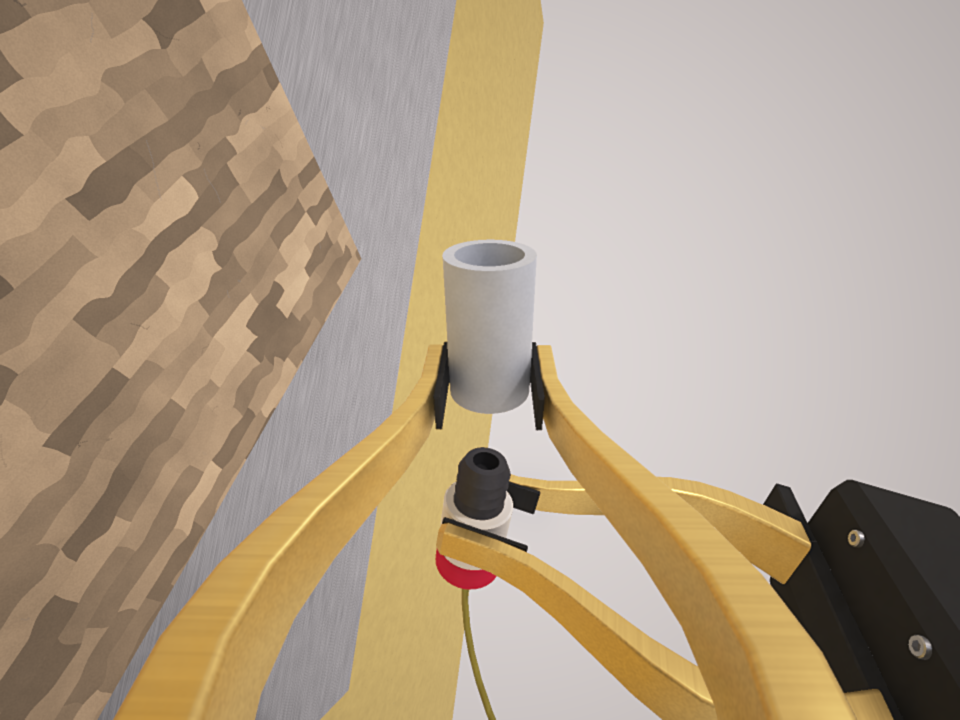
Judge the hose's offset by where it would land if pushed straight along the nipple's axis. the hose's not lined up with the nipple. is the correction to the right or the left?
to the right
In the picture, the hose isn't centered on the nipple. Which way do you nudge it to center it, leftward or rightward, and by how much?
Rightward, 2.7 mm
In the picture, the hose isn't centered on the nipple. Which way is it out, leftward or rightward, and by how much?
Leftward, 2.7 mm
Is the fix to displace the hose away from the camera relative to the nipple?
No
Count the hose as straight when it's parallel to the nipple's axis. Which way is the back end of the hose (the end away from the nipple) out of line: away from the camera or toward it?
Toward it
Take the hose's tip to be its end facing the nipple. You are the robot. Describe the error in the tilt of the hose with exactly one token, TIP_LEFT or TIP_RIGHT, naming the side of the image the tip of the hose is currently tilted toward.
TIP_RIGHT
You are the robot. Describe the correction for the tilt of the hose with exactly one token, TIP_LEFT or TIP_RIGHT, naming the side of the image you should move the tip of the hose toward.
TIP_LEFT
